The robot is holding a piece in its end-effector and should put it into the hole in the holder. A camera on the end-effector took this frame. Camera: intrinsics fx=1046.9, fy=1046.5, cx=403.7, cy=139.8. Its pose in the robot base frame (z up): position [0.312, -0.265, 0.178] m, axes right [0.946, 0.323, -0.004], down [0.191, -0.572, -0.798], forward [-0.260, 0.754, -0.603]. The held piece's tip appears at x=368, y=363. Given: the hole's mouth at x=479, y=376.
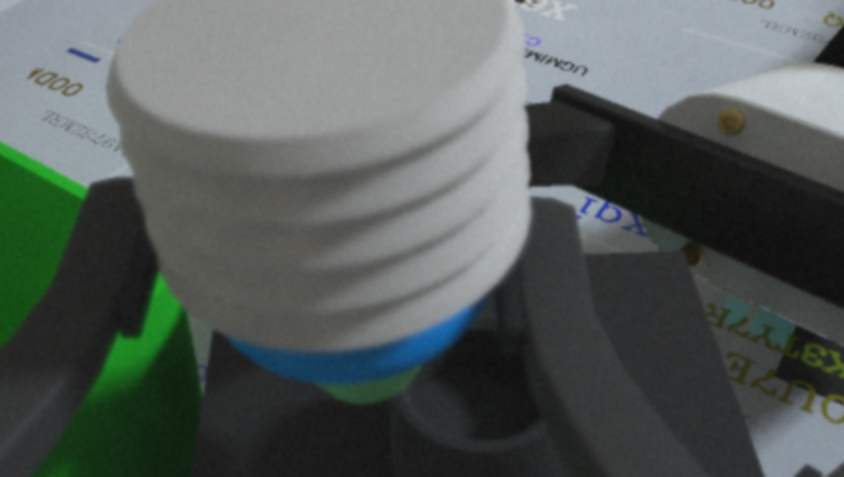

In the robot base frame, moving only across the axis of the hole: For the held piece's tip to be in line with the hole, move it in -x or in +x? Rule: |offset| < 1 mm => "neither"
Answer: +x
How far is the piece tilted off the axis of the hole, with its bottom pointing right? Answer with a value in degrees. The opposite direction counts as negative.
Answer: +5
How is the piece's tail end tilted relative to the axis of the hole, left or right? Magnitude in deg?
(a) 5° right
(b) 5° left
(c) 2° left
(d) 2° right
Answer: b
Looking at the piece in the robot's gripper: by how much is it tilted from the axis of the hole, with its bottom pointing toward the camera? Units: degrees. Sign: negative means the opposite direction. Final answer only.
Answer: +1
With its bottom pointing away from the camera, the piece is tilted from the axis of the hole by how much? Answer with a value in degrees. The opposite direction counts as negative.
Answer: -1
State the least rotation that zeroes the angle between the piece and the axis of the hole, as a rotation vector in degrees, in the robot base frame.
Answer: [-1, 5, 0]
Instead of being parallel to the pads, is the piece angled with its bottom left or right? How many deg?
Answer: 8° right
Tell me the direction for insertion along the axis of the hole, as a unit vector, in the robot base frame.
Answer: [0.00, 0.00, -1.00]
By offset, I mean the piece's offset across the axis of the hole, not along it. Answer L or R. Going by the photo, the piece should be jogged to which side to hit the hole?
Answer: R
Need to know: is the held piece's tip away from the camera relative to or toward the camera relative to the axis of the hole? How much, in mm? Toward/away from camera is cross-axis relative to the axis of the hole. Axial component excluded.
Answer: 0.7 mm toward
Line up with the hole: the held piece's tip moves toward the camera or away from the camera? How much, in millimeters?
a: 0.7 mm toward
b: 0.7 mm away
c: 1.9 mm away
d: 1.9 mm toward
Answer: b
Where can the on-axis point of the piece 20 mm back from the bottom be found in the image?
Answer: x=348, y=242
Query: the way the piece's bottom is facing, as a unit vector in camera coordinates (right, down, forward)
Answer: [0.09, 0.81, 0.58]
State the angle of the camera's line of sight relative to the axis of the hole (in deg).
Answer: 40
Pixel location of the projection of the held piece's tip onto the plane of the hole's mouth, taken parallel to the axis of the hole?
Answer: x=368, y=379
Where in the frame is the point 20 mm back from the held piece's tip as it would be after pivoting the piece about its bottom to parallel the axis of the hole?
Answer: x=363, y=244
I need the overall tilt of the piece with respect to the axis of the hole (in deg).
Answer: 5
